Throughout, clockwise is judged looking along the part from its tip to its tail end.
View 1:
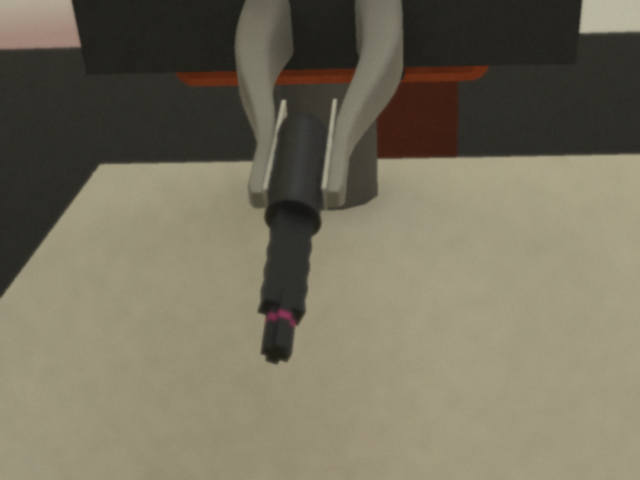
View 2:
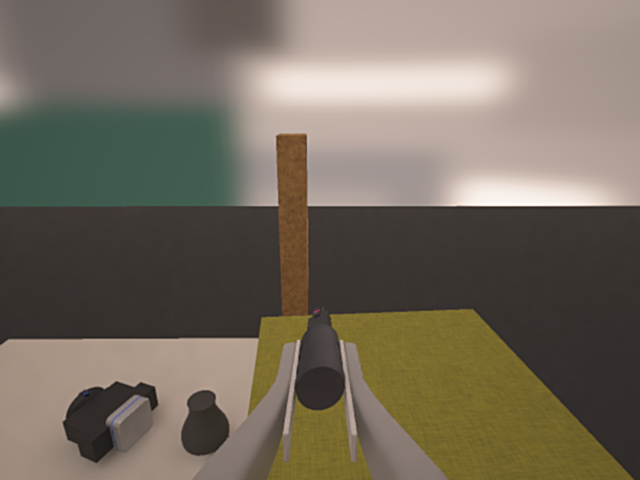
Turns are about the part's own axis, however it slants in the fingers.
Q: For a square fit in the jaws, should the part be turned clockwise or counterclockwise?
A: Counterclockwise
